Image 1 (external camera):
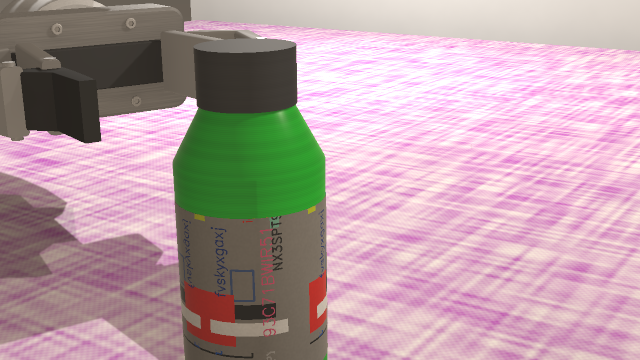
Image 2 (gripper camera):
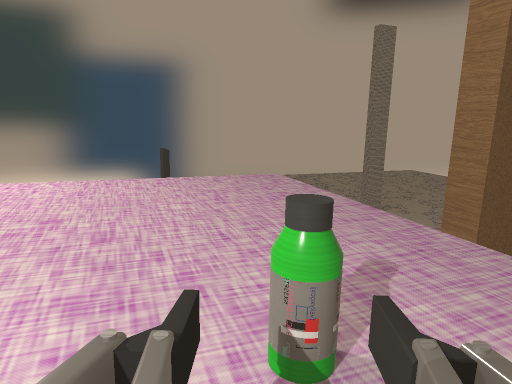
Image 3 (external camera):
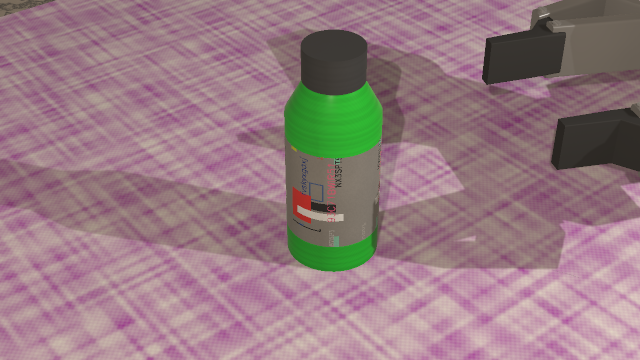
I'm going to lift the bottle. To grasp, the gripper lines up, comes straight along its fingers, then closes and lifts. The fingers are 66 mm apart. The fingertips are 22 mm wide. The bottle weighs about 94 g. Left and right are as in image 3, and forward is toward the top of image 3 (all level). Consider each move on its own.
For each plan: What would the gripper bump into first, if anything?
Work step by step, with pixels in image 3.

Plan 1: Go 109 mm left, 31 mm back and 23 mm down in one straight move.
Path of the gripper's tip: (520, 100) to (270, 185)
Height above the table: 76 mm to 53 mm
After 67 mm, a finger hits the bottle at (354, 90).
Answer: The bottle

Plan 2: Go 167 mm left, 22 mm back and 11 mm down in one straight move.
Path of the gripper's tip: (520, 100) to (134, 149)
Height above the table: 76 mm to 66 mm
After 148 mm, the body of the gripper hits the bottle at (379, 136).
Answer: The bottle
